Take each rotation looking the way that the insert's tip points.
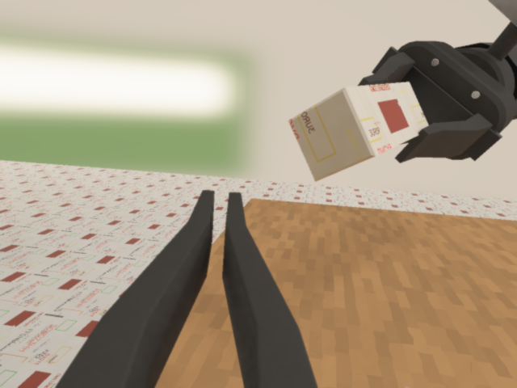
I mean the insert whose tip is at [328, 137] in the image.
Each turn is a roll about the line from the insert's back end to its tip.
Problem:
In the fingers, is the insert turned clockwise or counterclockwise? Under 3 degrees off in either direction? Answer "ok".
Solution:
counterclockwise
